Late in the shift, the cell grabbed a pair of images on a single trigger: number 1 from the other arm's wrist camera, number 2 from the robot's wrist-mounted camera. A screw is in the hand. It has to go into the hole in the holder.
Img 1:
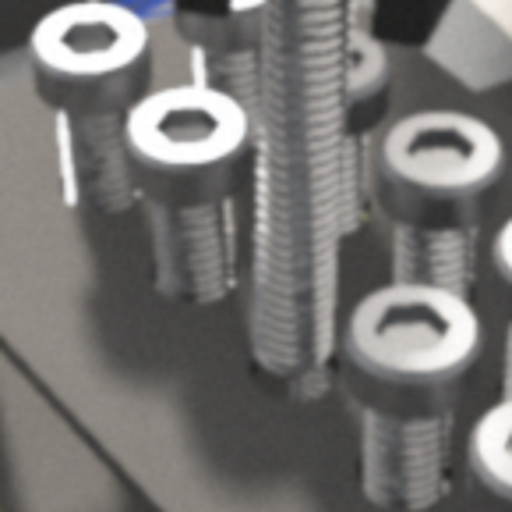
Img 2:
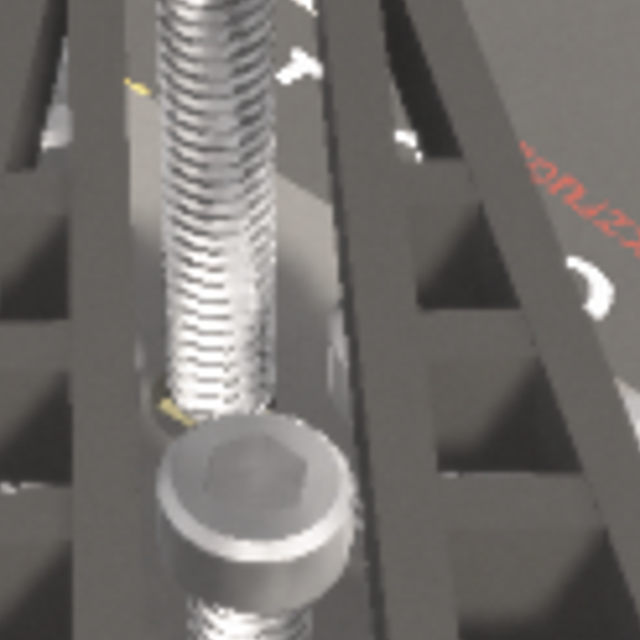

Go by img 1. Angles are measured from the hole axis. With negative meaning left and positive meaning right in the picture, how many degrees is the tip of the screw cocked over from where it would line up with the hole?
-2°

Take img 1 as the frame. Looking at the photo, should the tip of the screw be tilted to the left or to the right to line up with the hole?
To the right.

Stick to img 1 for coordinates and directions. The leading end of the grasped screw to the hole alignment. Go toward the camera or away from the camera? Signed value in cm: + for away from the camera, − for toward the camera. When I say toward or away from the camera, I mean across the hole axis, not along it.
-0.05

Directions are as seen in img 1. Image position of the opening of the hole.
[294, 368]

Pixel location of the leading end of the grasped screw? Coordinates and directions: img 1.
[290, 349]

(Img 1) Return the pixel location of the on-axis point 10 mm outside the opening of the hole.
[294, 268]

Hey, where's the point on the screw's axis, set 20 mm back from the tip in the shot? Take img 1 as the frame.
[302, 136]

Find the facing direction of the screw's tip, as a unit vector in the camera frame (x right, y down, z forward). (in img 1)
[-0.03, 0.66, 0.75]

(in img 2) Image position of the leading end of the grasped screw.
[221, 388]

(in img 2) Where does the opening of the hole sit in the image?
[213, 402]

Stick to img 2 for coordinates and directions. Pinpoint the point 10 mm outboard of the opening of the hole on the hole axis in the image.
[217, 261]

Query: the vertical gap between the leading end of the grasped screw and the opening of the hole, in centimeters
0.14

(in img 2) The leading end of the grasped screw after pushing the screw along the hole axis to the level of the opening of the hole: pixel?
[220, 407]

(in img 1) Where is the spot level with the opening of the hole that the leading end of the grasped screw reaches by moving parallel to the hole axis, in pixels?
[290, 363]

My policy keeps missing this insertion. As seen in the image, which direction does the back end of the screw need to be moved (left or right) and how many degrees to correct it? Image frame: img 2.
Right, 2 degrees

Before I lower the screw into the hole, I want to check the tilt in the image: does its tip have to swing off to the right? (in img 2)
No
